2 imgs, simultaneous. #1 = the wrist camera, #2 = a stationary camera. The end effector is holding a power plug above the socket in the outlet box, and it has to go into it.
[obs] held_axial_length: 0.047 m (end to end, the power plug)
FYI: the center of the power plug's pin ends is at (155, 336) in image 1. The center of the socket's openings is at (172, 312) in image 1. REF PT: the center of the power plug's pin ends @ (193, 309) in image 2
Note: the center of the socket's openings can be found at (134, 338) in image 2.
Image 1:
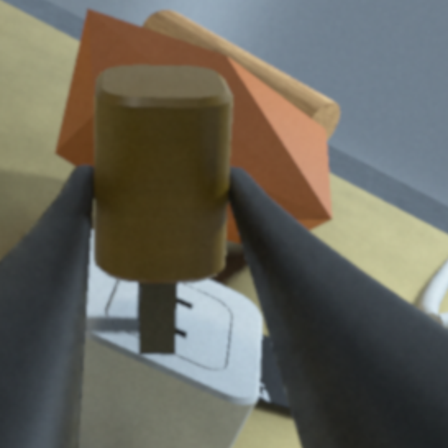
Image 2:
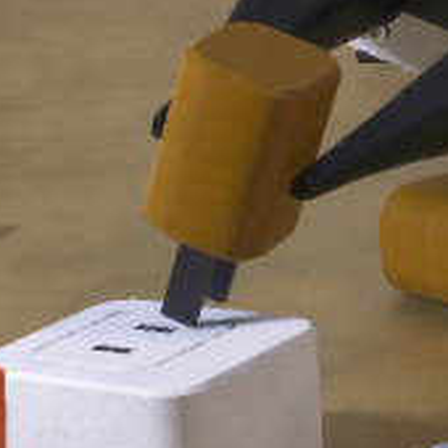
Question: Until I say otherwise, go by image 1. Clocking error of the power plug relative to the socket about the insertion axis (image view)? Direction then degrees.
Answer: CCW 10 deg

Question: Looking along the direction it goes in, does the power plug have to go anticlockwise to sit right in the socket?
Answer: No

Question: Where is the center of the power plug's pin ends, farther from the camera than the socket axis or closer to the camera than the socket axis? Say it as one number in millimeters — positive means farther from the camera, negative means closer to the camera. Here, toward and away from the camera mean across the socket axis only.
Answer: -14.7

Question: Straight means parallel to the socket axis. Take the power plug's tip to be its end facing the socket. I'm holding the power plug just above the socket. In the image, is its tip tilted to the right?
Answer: Yes

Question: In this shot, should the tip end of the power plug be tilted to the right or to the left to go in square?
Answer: It should be tilted to the left.
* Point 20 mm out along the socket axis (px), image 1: (213, 225)
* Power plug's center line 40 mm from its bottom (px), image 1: (161, 121)
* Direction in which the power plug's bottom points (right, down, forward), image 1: [-0.01, 0.96, 0.29]
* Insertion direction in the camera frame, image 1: [-0.36, 0.88, 0.31]
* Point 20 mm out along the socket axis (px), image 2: (125, 221)
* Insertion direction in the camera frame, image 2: [0.06, 0.95, 0.31]
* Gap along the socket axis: 1.4 mm
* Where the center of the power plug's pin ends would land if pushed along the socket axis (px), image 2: (193, 317)
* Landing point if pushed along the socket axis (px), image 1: (152, 342)
